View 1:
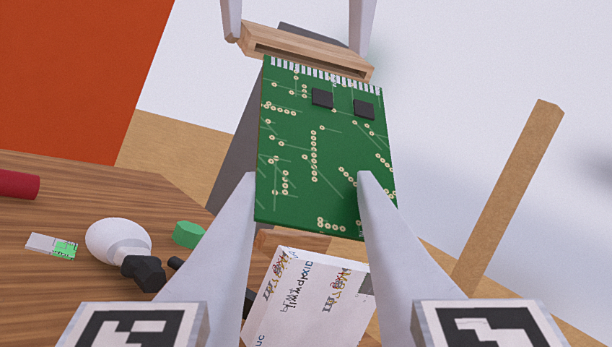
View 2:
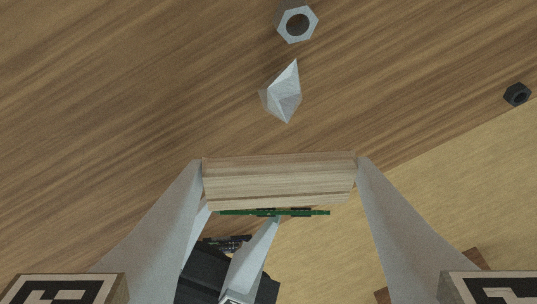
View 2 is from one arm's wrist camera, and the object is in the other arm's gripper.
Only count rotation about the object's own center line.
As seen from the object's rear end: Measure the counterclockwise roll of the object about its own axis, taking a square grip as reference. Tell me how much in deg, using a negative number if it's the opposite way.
-22
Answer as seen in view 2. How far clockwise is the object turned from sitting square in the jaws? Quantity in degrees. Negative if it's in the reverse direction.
-22
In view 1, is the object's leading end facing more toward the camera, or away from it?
Away
